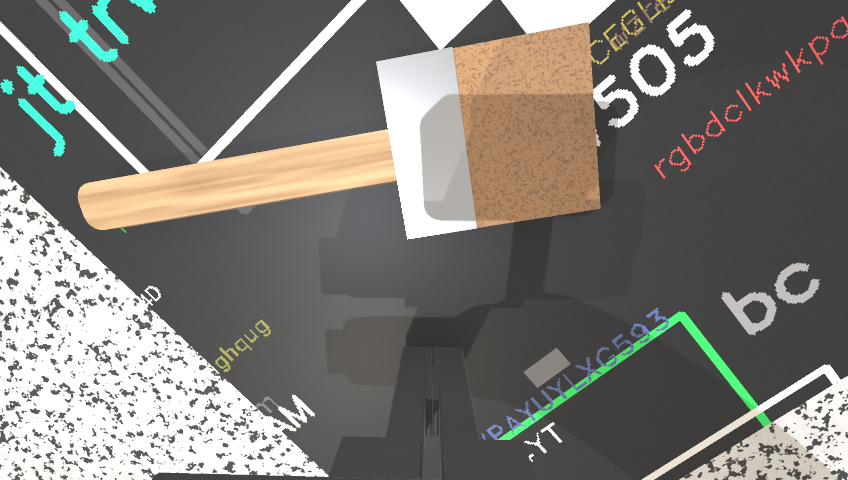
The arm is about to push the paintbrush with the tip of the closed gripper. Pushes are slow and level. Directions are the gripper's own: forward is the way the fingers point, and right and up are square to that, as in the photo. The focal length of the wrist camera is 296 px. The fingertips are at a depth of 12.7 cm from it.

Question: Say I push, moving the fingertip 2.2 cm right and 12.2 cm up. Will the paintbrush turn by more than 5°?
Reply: Yes
